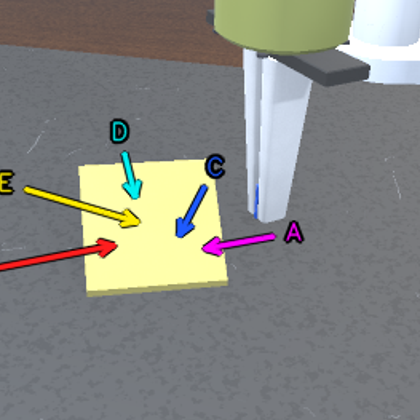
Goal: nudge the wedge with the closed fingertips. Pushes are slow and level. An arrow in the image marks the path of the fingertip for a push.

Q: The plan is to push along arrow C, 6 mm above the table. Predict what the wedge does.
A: It slides, and turns clockwise by about 30° (seen from above).
